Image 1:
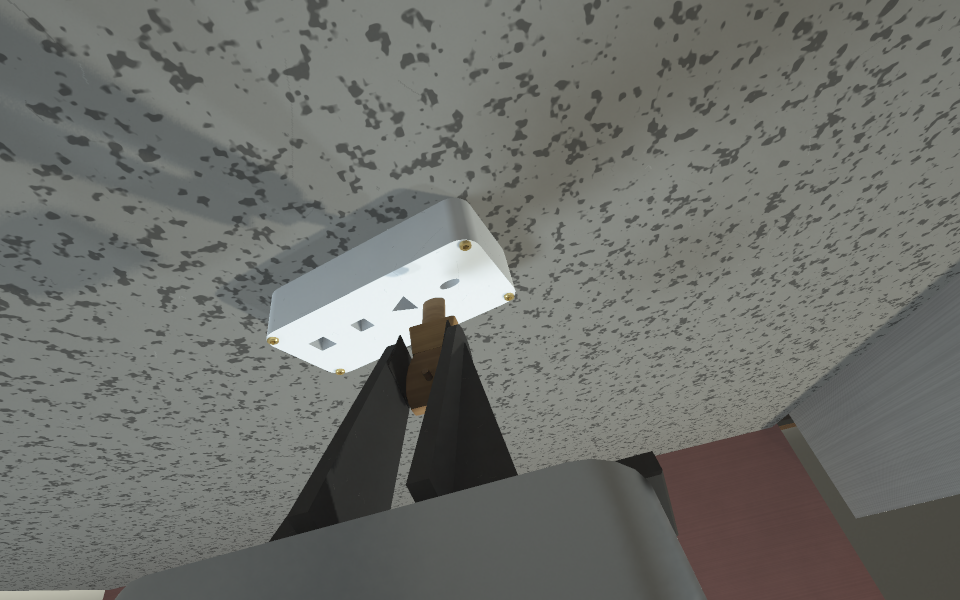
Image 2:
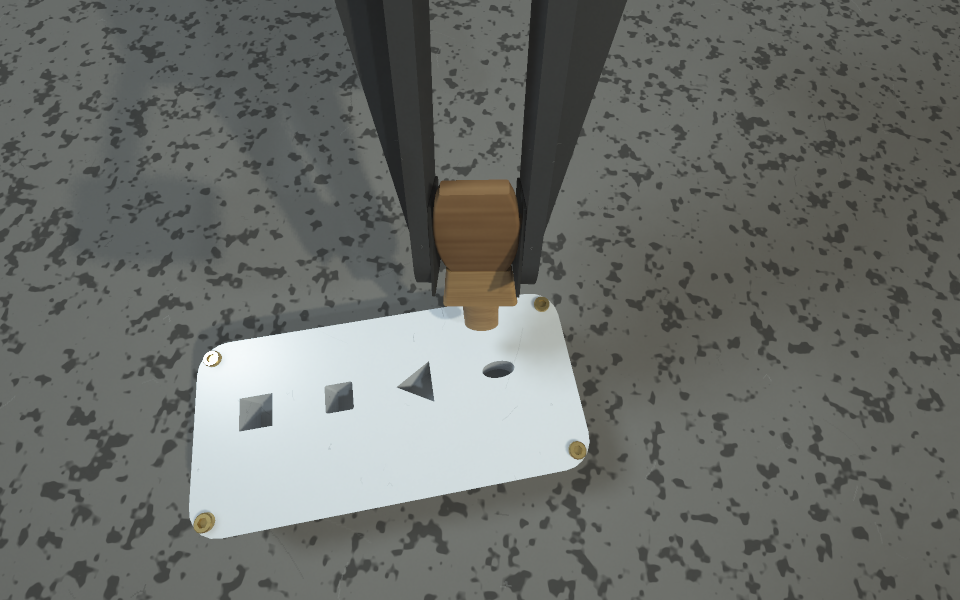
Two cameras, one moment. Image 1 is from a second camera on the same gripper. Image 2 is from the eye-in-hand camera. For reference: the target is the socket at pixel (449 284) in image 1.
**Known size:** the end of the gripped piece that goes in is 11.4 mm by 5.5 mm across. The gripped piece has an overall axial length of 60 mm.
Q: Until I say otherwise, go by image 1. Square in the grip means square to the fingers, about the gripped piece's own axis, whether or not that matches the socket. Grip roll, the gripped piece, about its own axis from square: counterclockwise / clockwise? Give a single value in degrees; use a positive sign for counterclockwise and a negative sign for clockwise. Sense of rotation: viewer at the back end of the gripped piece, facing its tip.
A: -0.3
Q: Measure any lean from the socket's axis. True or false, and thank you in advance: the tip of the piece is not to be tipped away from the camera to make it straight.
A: True
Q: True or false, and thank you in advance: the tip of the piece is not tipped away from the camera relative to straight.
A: False
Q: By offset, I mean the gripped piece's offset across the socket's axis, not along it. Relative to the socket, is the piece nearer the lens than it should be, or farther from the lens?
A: Nearer
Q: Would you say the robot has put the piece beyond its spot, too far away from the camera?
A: No
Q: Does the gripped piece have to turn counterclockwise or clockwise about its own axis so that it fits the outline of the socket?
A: Counterclockwise
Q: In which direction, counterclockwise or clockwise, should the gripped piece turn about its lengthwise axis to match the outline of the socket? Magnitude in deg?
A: Counterclockwise, 10.7°
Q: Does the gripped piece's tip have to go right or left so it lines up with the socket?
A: Right
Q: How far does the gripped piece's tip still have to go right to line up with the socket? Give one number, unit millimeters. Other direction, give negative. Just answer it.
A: 9.3
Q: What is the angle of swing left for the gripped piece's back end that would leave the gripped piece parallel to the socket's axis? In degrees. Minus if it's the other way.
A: -6.0
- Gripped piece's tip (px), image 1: (434, 302)
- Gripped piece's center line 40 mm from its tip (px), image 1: (432, 366)
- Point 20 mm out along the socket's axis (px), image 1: (455, 315)
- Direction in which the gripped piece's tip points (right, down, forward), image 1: [-0.07, -0.65, 0.76]
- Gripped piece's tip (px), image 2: (481, 324)
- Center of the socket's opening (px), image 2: (498, 369)
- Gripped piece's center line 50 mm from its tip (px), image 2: (476, 219)
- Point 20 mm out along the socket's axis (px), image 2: (501, 357)
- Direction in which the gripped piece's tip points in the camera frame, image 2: [0.03, 0.57, 0.82]
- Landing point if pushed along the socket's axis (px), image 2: (480, 337)
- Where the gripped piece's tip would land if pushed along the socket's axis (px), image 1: (430, 275)
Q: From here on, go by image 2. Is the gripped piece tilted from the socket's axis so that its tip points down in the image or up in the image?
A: Down
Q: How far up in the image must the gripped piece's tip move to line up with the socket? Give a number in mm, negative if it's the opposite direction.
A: -12.0
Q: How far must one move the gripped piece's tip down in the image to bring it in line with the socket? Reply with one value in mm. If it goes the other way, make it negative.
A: 12.0
